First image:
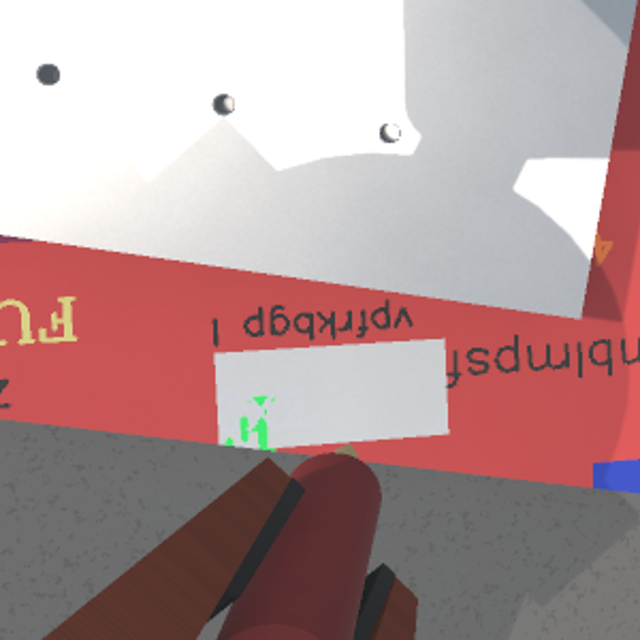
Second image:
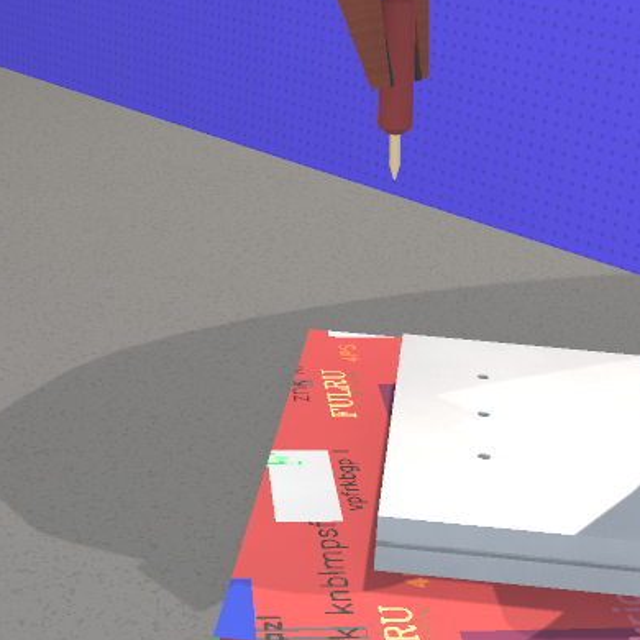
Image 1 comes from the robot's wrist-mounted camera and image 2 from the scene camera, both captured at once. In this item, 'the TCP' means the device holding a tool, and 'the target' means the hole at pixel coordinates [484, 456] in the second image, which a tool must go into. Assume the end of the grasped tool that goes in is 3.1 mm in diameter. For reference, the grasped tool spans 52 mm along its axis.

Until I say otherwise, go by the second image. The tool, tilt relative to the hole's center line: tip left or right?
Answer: right
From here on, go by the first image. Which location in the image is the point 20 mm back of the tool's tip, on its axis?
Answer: (326, 516)
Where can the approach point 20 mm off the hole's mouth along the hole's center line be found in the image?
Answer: (381, 135)
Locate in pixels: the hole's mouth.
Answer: (389, 133)
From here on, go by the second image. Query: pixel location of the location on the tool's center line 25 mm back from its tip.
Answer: (395, 93)
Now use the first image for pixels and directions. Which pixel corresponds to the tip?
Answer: (349, 445)
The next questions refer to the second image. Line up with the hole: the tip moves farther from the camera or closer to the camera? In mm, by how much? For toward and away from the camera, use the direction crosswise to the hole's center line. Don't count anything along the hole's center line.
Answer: 7.3 mm farther
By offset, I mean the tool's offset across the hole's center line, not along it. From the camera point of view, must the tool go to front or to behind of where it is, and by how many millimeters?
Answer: To behind, 7.3 mm
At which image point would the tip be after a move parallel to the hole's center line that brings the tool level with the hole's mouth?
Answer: (373, 456)
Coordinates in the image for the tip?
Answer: (394, 179)
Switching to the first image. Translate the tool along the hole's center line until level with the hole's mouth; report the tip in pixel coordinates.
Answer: (396, 313)
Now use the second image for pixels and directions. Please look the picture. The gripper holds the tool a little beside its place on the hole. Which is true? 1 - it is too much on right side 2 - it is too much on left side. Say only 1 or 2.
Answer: 2
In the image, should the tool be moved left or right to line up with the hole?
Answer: Right
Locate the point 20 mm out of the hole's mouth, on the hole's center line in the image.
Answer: (490, 396)
